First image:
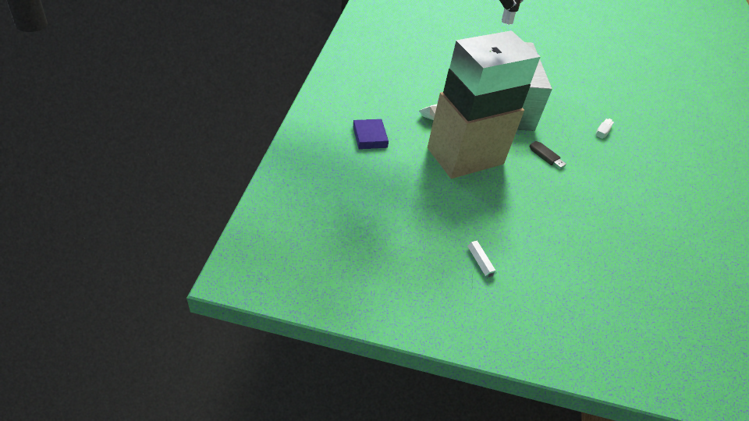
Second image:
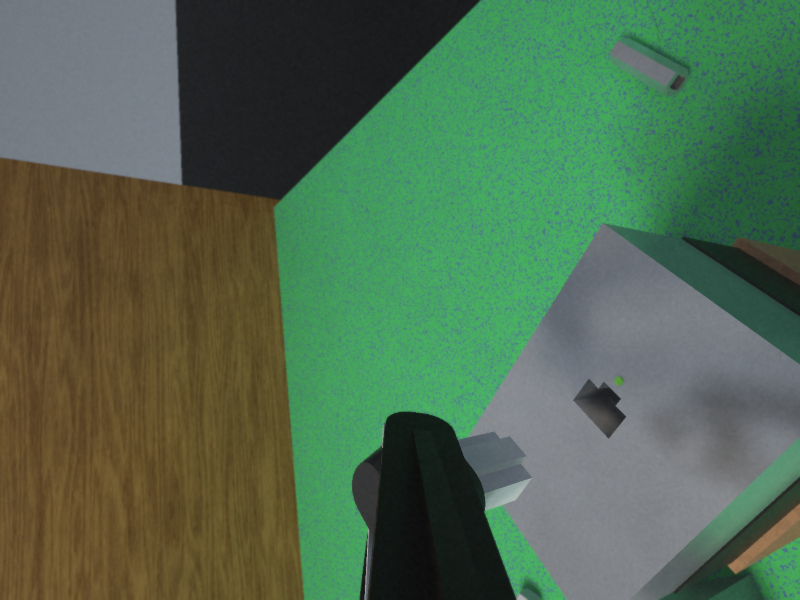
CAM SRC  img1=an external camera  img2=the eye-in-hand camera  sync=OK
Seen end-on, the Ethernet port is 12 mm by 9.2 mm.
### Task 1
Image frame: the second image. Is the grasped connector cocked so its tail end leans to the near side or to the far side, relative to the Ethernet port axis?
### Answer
near side

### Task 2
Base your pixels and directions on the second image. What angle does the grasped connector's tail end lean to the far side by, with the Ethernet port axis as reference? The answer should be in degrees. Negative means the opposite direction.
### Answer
-3

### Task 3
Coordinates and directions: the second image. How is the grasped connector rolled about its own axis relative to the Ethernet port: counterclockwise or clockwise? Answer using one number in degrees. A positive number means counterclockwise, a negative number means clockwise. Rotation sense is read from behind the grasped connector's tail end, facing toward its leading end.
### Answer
0

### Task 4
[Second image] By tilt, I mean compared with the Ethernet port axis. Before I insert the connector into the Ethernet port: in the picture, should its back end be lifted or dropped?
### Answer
Lifted

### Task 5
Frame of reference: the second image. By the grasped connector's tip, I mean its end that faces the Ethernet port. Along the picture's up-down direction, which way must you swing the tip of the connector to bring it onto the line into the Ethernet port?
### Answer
Downward

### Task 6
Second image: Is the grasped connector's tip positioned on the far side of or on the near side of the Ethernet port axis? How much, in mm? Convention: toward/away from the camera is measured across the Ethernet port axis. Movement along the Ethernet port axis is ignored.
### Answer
far side, 3.2 mm
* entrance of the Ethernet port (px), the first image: (496, 50)
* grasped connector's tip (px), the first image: (507, 22)
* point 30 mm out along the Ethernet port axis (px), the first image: (504, 25)
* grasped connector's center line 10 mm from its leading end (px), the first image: (509, 13)
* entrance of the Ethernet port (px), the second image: (598, 408)
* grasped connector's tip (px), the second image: (505, 464)
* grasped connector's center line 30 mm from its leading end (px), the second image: (384, 499)
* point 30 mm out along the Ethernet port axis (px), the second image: (507, 420)
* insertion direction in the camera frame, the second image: [0.81, 0.04, 0.59]
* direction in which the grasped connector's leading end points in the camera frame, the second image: [0.77, 0.00, 0.63]
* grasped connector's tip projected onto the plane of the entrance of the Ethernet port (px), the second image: (596, 446)
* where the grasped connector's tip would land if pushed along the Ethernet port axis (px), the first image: (499, 46)
